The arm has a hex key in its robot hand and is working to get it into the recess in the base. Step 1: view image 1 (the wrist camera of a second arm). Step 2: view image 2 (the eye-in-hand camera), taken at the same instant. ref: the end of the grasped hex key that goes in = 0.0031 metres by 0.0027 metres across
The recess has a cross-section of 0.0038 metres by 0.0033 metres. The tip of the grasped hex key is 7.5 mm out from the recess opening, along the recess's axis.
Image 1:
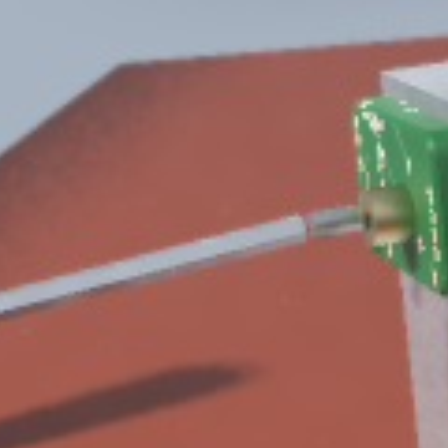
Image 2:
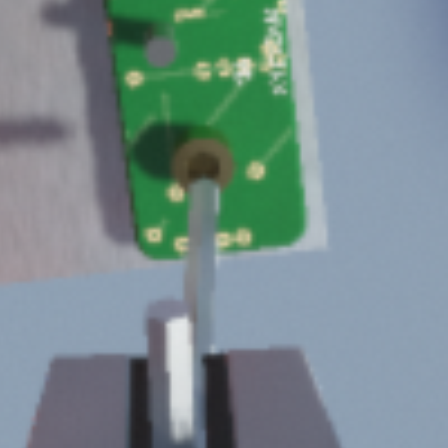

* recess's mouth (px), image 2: (203, 167)
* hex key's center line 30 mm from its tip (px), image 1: (49, 293)
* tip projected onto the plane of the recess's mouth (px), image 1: (367, 217)
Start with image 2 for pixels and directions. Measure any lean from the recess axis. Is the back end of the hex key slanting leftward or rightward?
It slants leftward.
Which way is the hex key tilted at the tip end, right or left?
Right
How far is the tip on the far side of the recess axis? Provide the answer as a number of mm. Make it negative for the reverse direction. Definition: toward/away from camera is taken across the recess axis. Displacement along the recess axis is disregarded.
+0.1
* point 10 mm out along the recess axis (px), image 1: (281, 231)
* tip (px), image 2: (205, 190)
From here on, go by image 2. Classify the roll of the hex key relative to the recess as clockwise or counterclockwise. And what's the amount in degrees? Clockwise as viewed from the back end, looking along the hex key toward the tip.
Unclear from this view: somewhere between 36° clockwise and 1° counterclockwise. I'd look again from closer, or from another side.
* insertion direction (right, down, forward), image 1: [0.96, -0.17, 0.24]
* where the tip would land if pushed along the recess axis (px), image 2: (203, 168)
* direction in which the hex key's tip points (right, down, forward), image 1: [0.91, -0.25, 0.34]
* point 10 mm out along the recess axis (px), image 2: (205, 197)
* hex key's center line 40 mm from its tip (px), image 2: (192, 409)
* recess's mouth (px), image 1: (367, 217)
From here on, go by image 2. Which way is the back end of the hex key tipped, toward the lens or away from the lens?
Away from the lens
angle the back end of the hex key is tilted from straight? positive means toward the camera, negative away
-8°
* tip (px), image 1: (303, 227)
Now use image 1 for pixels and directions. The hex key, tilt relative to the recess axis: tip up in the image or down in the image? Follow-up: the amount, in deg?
up, 5°
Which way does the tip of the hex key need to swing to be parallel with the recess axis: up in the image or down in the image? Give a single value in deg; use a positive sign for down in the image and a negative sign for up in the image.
+5
